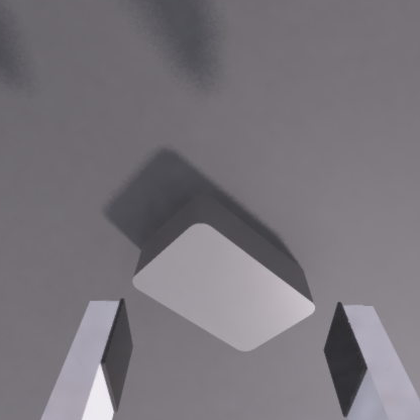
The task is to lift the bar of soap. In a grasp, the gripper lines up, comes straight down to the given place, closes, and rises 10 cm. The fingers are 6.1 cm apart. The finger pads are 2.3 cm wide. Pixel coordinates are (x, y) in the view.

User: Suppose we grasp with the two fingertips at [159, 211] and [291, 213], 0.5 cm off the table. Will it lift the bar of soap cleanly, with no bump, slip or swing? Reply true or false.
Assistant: false
